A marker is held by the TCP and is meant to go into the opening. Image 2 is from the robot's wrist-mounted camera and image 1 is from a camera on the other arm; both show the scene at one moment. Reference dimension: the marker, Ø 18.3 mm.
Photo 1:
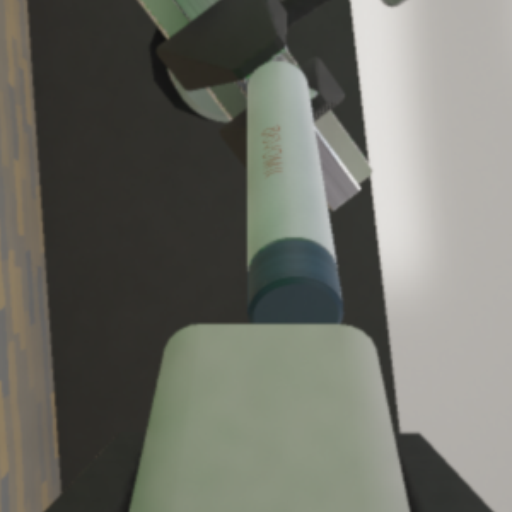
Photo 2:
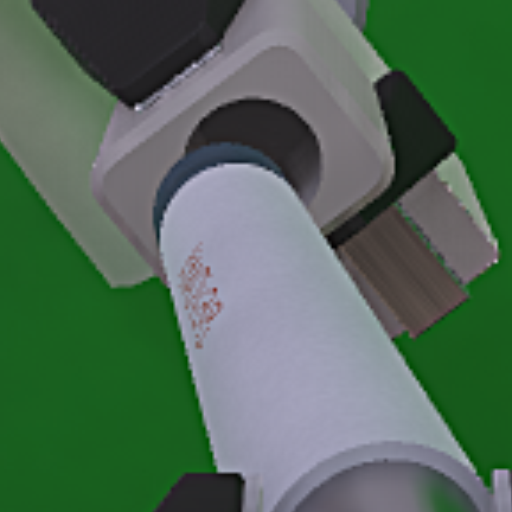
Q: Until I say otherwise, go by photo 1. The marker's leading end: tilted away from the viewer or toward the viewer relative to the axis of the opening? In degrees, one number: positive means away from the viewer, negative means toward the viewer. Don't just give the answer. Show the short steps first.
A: Leading end at (296, 317)
50 mm back along its center line: (284, 177)
If it were straight, that would be at (290, 203)
The difference has a component of 27.4 px toward the viewer
At about 3.67 px/mm, that's 27.4 / 3.67 = 7.5 mm
Its rear end leans asin(7.5 / 50) = 9° that way, so its leading end points away from the viewer
So: 9
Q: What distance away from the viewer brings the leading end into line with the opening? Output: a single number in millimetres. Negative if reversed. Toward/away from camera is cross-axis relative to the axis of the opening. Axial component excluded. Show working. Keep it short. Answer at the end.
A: Photo 1: leading end at (296, 317), opening at (273, 414)
Photo 2: leading end at (222, 210), opening at (252, 166)
Let g be the gap along the axis, d the offset away from photo 1's camera, and s the offset to the right in photo 1
s ≈ 4.3 mm
In photo 1 it looks 17.4 mm out along the axis: 0.65 g - 0.76 d + 0.02 s = 17.4
In photo 2 it looks 5.7 mm out along the axis: 0.29 g + 0.58 d - 0.76 s = 5.7
Solving: g = 28.2 mm, d = 1.4 mm
So: -1.4
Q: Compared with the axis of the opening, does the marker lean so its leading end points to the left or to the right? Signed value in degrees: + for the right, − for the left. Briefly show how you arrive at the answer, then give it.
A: Leading end at (296, 317)
50 mm back along its center line: (284, 177)
If it were straight, that would be at (290, 203)
The difference has a component of 5.2 px to the left
At about 4.03 px/mm, that's 5.2 / 4.03 = 1.3 mm
Its rear end leans asin(1.3 / 50) = 1° that way, so its leading end points to the right
So: 1
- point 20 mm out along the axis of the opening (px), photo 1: (273, 337)
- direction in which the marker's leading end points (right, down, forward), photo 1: [0.03, 0.50, -0.86]
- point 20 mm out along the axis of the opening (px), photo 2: (251, 209)
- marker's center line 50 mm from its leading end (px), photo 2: (277, 333)
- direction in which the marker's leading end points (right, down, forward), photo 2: [-0.21, -0.05, 0.98]
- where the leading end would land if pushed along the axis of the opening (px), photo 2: (227, 149)
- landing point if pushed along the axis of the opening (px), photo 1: (301, 421)
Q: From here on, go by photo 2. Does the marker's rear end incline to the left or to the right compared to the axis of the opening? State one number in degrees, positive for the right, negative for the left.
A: 8
